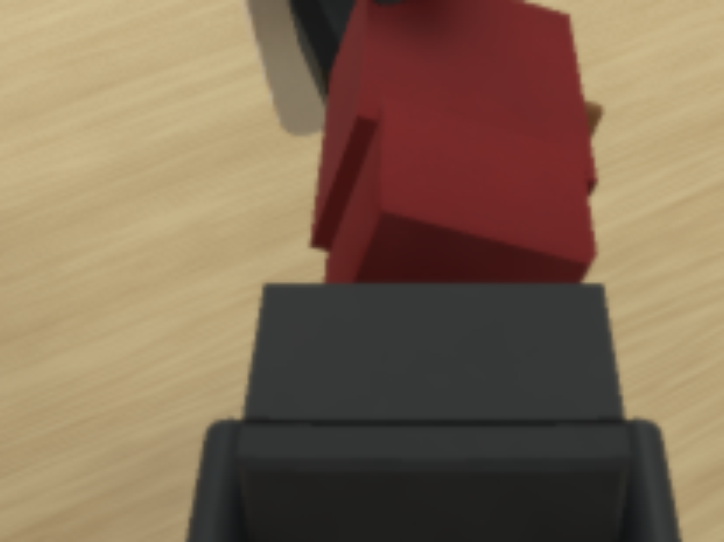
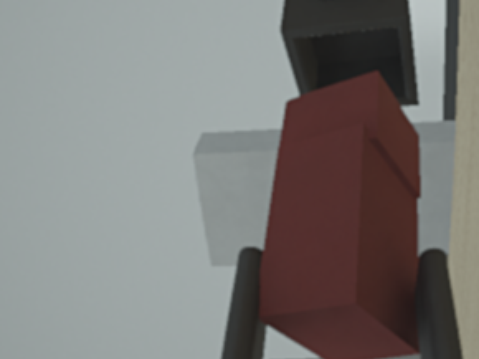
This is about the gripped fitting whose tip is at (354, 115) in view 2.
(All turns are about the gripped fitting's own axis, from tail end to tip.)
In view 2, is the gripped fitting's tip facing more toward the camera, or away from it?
away
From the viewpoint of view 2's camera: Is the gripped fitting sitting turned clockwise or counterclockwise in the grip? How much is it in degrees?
counterclockwise, 28 degrees
